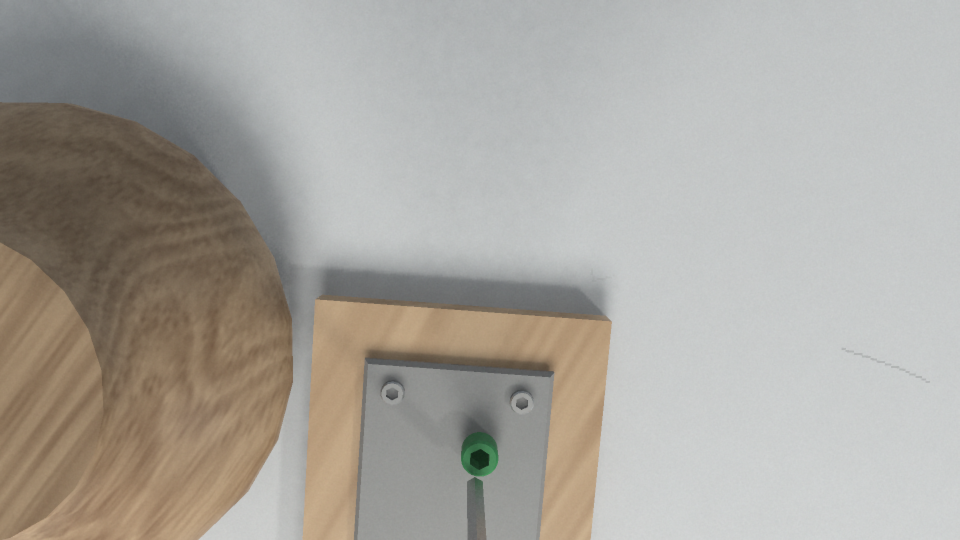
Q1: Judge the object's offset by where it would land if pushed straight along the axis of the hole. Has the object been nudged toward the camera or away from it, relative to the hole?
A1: Away from it
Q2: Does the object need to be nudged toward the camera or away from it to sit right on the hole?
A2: Toward it
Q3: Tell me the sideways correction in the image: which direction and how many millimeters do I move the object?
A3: Right, 1 mm
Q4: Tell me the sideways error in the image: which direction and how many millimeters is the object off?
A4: Left, 1 mm
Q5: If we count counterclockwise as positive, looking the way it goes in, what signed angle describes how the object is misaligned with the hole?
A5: 5.0°
